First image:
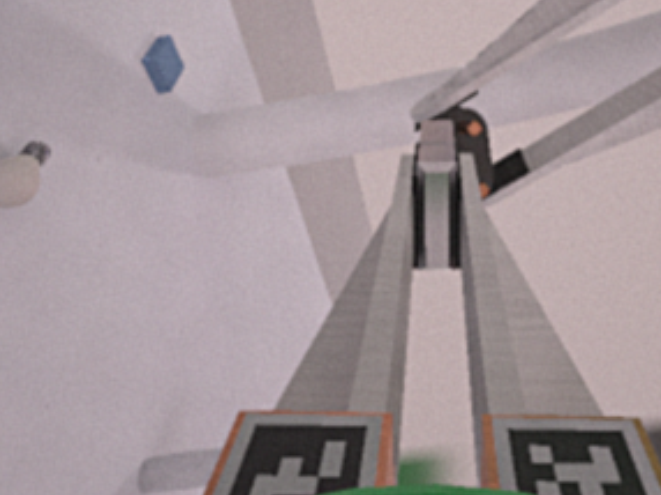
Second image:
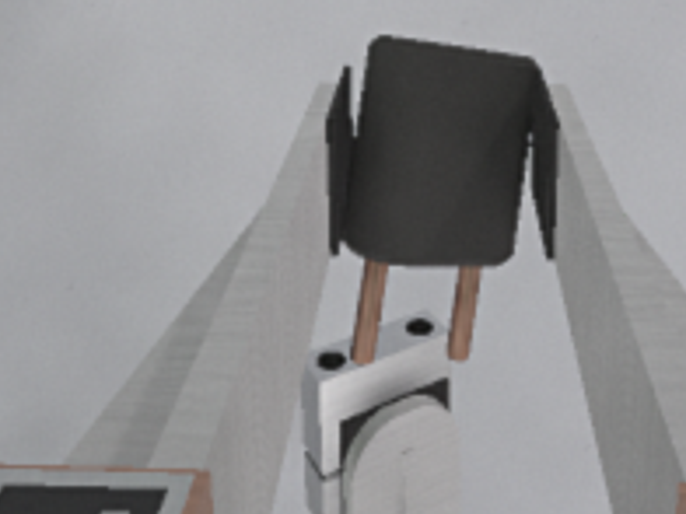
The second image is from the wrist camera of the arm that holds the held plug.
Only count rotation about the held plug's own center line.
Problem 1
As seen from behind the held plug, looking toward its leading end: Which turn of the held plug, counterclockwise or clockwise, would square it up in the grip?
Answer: Clockwise

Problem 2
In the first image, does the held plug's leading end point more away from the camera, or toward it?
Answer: Toward
